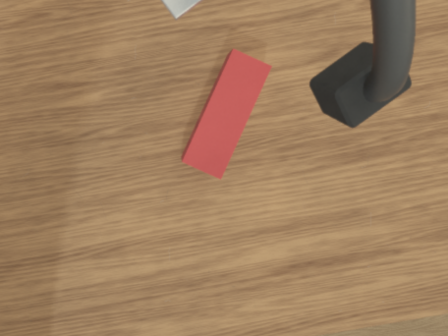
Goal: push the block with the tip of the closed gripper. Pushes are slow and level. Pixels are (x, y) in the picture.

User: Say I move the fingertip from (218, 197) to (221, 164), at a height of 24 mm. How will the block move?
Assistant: It slides along with almost no turn.
